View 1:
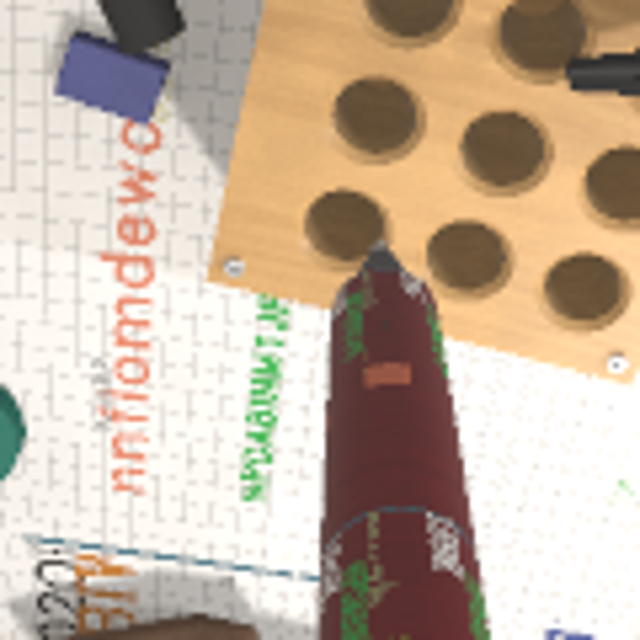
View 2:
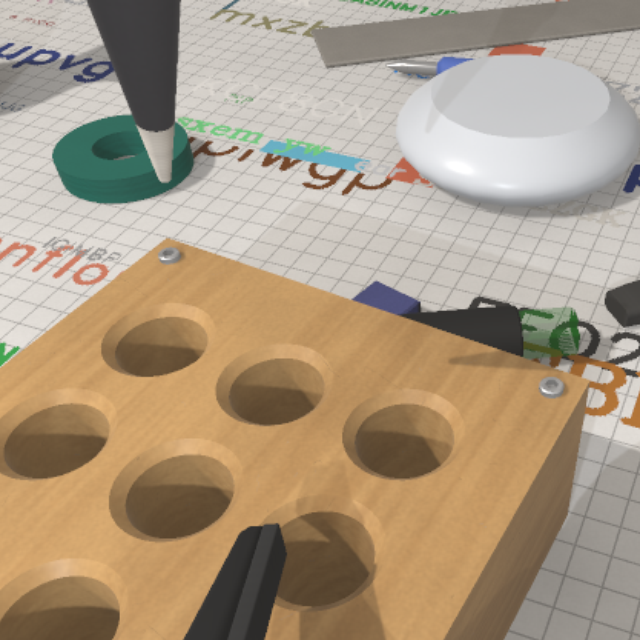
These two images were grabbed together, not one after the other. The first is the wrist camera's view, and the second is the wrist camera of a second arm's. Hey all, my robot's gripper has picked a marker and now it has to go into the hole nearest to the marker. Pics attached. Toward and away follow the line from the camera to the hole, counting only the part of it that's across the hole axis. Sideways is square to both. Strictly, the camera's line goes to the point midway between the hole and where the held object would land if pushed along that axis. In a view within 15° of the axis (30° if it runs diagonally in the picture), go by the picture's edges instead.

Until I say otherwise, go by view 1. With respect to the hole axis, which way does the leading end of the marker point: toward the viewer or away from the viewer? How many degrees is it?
Away, 12°

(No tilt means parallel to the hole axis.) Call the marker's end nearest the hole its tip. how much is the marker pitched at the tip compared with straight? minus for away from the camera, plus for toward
-12°

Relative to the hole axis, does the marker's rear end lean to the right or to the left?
Right

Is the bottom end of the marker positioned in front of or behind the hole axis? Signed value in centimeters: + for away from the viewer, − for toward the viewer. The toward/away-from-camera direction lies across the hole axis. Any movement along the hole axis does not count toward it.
0.6
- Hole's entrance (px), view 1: [373, 119]
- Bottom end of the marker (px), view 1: [380, 244]
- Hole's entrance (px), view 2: [275, 382]
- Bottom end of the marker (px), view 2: [164, 178]
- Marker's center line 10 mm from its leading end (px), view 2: [153, 113]
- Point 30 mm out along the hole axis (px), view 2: [237, 241]
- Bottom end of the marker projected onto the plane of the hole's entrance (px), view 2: [233, 391]
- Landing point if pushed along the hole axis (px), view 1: [392, 148]
